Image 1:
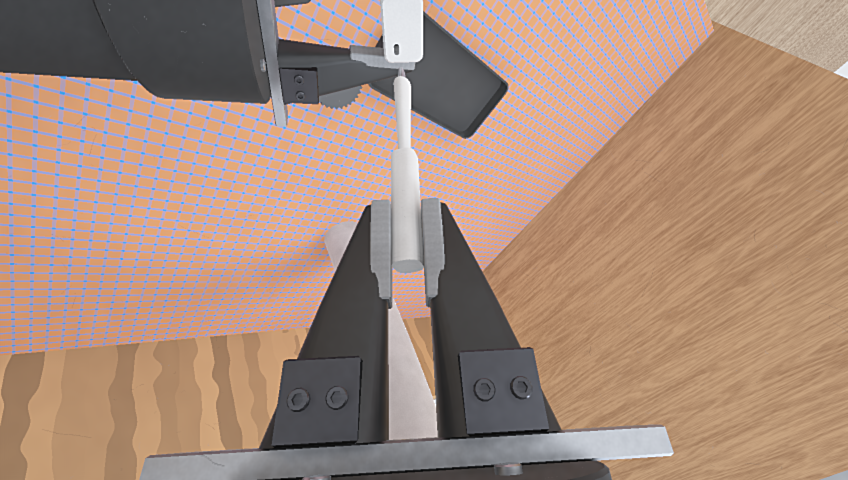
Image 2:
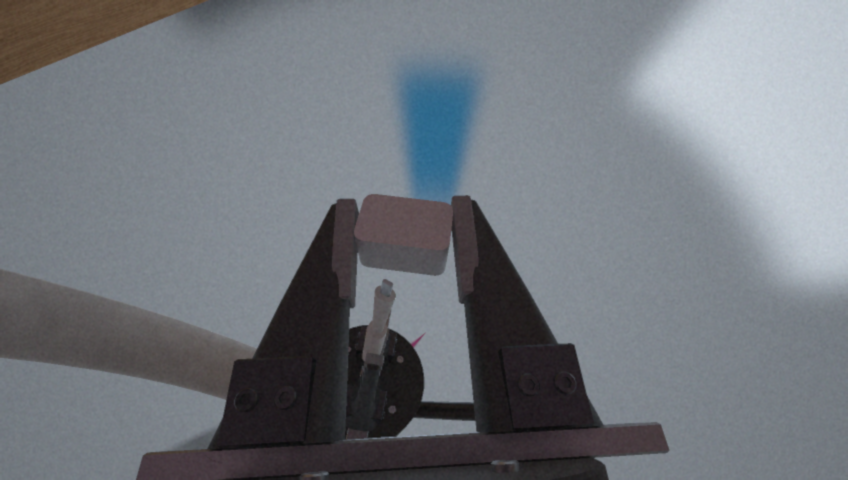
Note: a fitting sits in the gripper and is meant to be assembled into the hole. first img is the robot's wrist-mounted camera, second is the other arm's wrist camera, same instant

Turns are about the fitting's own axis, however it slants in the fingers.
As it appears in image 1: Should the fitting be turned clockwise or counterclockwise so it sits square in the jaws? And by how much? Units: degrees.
18° clockwise
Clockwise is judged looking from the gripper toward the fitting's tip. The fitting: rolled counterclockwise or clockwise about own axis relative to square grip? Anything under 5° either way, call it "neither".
Counterclockwise
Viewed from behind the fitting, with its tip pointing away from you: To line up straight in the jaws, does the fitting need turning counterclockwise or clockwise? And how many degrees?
18° clockwise
